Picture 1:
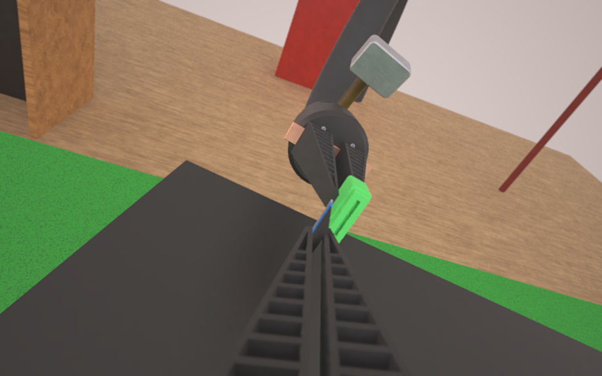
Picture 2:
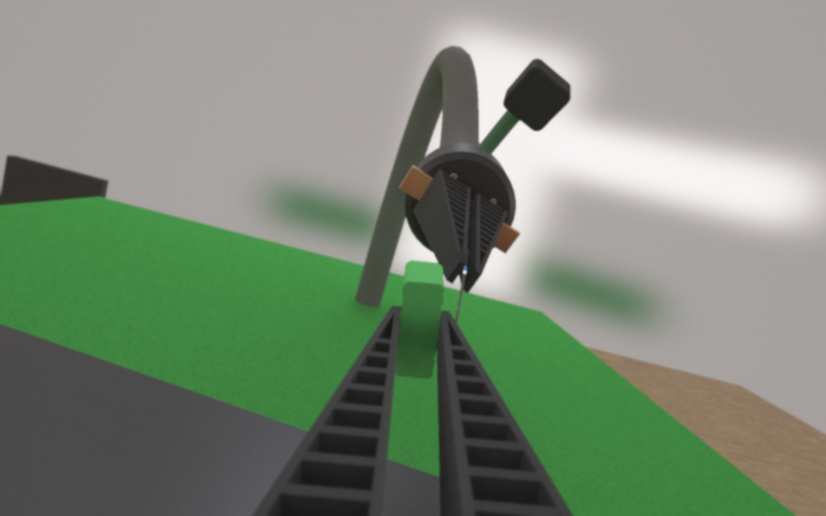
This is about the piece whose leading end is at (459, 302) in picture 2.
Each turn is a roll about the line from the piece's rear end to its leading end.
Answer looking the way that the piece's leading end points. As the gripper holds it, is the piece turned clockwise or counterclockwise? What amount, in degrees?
24° clockwise
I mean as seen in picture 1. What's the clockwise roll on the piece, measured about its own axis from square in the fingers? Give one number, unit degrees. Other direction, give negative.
24
